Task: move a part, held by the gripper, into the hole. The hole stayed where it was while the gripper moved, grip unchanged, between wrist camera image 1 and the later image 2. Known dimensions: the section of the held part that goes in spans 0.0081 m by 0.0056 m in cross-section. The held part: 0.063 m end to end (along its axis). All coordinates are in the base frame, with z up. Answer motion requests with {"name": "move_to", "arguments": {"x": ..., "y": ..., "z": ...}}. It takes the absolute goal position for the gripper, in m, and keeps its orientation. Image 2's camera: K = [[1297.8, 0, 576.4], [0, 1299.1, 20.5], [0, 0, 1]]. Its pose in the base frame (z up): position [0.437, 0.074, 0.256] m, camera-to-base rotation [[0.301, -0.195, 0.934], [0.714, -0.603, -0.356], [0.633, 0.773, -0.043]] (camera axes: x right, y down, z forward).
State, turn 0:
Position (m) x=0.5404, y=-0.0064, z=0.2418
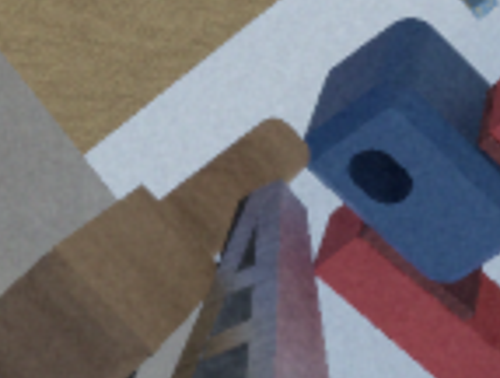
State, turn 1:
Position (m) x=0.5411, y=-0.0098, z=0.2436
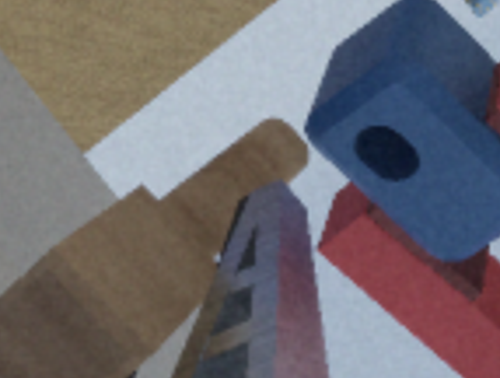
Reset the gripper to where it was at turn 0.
{"name": "move_to", "arguments": {"x": 0.5404, "y": -0.0064, "z": 0.2418}}
